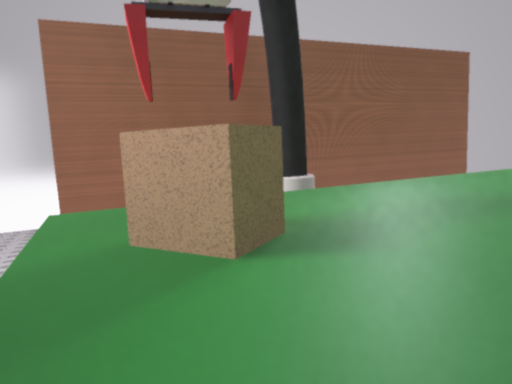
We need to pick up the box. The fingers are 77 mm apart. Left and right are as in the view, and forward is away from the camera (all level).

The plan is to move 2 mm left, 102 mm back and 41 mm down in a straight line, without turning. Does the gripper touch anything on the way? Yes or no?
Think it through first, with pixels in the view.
Path of the gripper's tip: (193, 100) to (170, 141)
Height above the table: 129 mm to 88 mm
After 82 mm, a finger hits the box at (227, 126).
Answer: Yes
